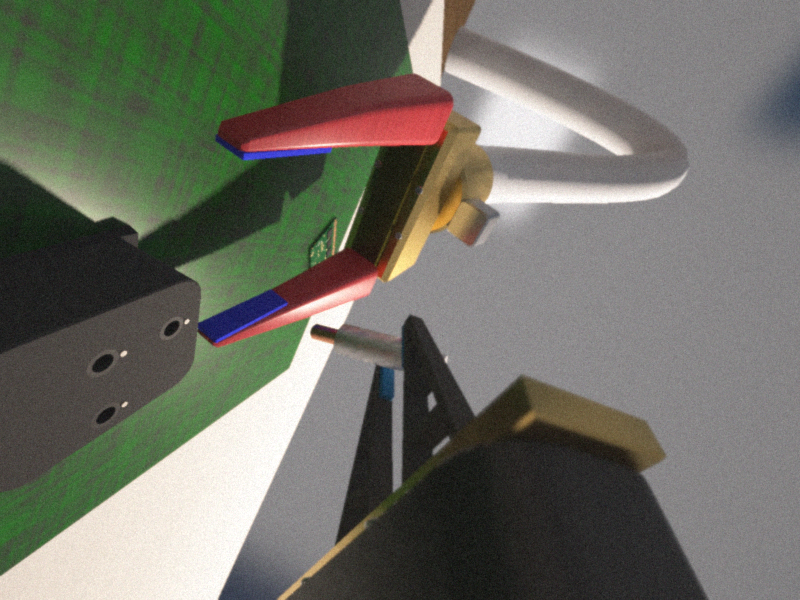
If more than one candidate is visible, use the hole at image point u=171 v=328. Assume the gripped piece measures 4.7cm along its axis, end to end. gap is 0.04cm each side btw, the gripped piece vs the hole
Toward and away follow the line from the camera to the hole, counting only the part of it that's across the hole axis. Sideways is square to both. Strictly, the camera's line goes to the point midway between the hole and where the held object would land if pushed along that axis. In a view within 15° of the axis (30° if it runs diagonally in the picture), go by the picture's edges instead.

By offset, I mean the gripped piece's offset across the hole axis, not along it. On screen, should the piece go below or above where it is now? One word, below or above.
below

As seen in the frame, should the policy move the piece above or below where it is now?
Below

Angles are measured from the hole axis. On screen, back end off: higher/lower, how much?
Higher, 11°

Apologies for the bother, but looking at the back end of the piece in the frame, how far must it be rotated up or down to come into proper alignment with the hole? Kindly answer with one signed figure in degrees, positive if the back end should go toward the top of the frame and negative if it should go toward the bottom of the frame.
-11°

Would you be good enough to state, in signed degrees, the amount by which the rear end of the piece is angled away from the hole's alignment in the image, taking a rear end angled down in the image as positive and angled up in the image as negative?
-11°

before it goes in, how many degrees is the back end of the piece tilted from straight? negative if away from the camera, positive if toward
+13°

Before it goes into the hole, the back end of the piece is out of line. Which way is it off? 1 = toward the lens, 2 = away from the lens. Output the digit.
1

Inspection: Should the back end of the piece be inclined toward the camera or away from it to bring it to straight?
The back end should be inclined 13° away from the camera.
